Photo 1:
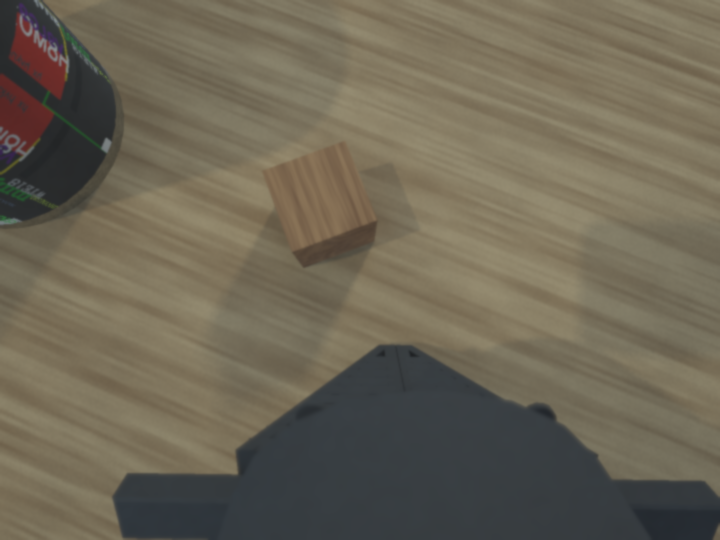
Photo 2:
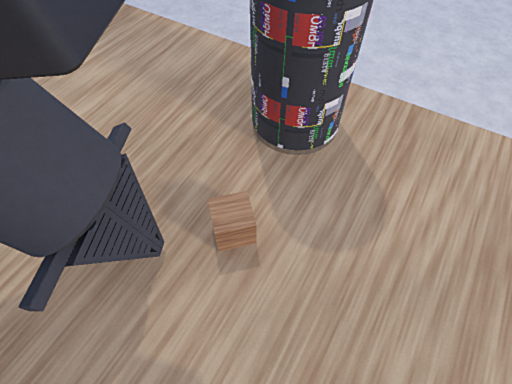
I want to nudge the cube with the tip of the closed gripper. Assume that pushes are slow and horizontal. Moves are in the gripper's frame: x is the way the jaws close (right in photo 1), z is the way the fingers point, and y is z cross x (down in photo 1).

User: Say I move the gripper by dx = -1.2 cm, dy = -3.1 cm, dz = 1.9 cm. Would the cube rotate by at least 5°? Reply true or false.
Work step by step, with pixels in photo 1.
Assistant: The push goes from (395, 350) to (356, 226).
In photo 1, it goes mostly up.
The center of mass is at (322, 209). Projected to the push's height, it's at (324, 215).
The push's line passes right of the center of mass.
Pushing up, right of the center of mass, turns it counterclockwise.
Answer: true

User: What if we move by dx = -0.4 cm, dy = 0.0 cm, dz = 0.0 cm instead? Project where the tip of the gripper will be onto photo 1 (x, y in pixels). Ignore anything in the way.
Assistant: (380, 350)
